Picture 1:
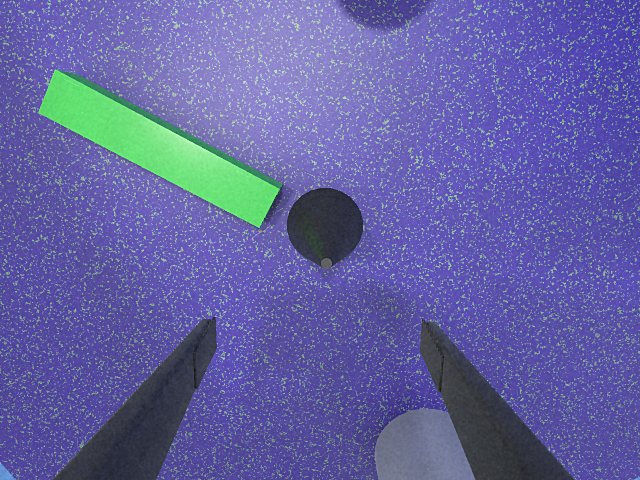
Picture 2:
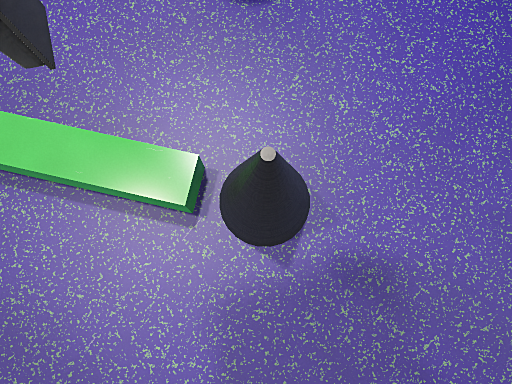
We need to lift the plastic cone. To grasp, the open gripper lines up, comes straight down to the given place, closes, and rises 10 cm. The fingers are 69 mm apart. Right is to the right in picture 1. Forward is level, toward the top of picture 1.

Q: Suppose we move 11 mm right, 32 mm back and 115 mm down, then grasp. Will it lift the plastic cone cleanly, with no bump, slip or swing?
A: No

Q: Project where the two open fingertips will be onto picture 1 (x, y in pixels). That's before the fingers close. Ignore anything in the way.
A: (279, 300) and (395, 302)

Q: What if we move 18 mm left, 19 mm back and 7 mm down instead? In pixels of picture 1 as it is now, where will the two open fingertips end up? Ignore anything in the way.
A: (172, 373) and (363, 376)
